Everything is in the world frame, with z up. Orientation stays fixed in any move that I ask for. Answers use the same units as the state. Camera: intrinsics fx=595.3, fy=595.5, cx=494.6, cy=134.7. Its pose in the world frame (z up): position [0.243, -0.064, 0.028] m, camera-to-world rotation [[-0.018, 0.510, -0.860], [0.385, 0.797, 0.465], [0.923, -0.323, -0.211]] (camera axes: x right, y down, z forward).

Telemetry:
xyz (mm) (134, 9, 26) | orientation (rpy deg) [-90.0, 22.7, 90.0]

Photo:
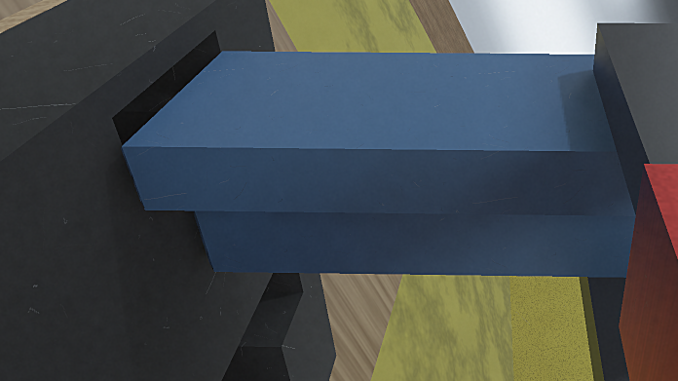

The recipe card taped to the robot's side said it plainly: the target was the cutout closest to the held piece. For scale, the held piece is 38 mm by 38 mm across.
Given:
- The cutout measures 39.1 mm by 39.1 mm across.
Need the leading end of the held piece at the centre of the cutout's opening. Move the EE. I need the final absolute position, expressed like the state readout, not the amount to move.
(129, 6, 25)
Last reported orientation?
[-90.0, 22.7, 90.0]
